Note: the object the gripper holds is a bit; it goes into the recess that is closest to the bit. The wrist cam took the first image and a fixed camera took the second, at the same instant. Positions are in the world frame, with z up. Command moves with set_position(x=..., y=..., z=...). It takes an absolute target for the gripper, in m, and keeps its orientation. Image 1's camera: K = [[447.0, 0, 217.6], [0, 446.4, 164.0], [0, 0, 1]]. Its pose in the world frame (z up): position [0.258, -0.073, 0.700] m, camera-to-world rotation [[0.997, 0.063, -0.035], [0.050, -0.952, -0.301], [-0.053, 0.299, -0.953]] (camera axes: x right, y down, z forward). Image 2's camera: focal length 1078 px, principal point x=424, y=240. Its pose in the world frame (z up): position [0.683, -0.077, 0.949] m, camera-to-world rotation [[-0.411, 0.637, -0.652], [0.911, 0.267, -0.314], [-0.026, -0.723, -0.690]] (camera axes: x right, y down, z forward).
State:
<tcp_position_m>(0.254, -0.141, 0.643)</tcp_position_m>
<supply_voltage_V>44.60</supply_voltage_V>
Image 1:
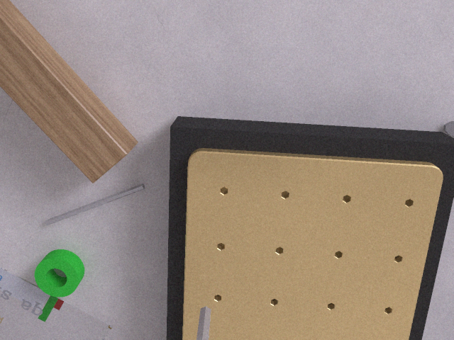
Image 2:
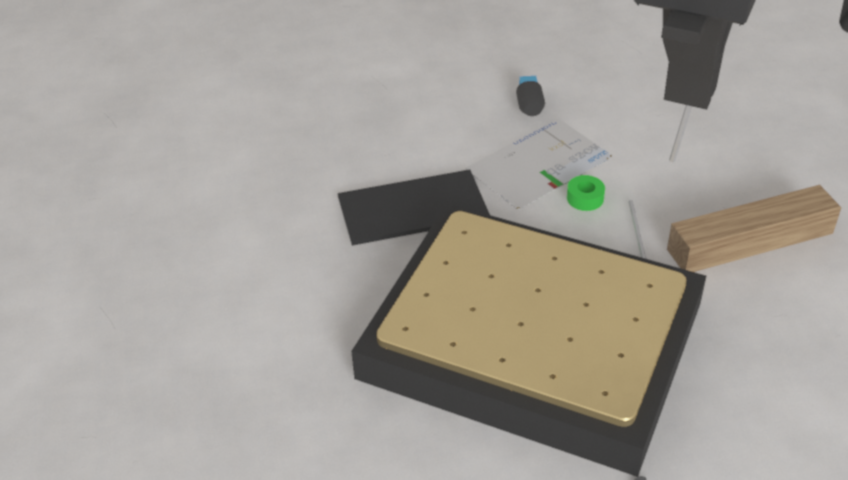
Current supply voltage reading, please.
44.60 V
